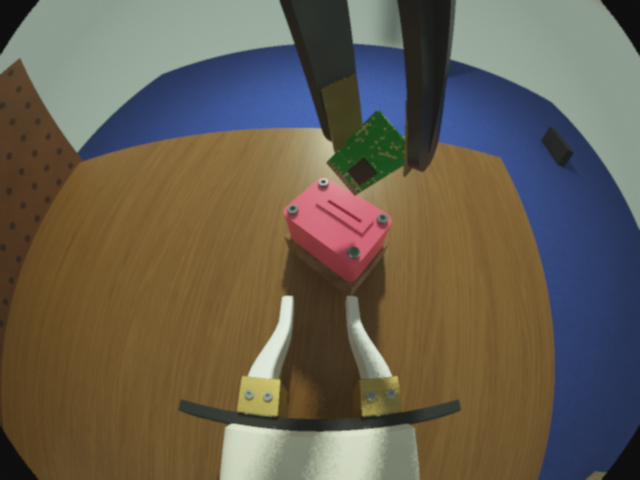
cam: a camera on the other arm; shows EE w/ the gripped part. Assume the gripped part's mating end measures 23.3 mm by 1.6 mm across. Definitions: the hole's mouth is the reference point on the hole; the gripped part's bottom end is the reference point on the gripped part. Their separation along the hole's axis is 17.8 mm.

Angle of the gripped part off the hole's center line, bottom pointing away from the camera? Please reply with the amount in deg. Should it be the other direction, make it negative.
17.4

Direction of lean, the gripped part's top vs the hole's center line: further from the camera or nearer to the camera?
Nearer

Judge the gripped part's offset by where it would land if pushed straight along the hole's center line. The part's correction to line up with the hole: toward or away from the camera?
Toward

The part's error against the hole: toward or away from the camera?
Away

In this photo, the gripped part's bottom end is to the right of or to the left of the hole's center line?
Left

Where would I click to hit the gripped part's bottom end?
(340, 178)

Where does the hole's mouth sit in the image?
(344, 210)

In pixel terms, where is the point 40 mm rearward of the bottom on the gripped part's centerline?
(388, 140)

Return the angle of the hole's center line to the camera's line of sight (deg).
37.4°

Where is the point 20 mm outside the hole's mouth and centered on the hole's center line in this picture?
(345, 186)

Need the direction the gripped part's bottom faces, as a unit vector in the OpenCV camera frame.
[-0.39, 0.17, 0.90]

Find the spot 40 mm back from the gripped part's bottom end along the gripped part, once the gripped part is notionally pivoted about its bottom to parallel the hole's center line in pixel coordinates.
(342, 111)

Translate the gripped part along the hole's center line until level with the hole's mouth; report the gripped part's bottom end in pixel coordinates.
(340, 200)
